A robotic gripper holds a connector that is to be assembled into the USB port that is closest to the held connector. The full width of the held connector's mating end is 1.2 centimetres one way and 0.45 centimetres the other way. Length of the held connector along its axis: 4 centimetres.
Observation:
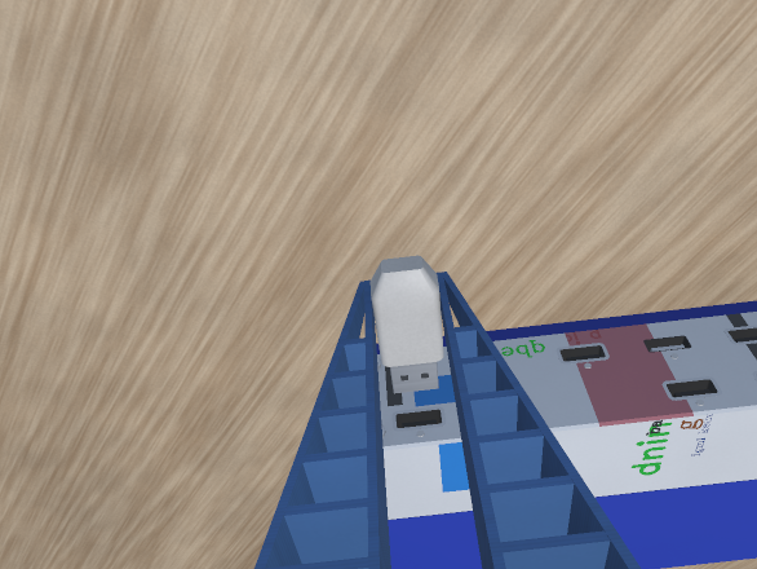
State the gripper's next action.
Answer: It's lined up and straight, so push it straight in.
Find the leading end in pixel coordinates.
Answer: [415, 385]
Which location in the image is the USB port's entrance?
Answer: [418, 418]
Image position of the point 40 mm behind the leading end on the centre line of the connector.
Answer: [402, 265]
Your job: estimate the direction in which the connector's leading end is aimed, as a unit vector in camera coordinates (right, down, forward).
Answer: [0.09, 0.76, 0.64]
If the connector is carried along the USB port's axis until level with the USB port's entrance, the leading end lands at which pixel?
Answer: [419, 418]
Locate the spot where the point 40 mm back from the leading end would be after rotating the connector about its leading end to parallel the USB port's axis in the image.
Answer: [402, 264]
